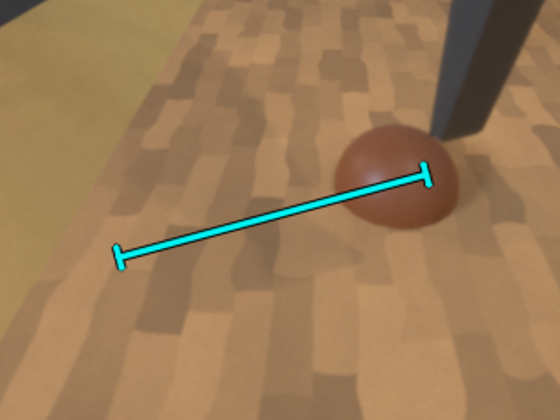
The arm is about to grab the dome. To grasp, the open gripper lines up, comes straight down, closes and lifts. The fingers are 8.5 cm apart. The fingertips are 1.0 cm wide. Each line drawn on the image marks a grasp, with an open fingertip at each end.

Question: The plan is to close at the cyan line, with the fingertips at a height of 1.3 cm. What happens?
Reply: A finger hits the dome on the way in.
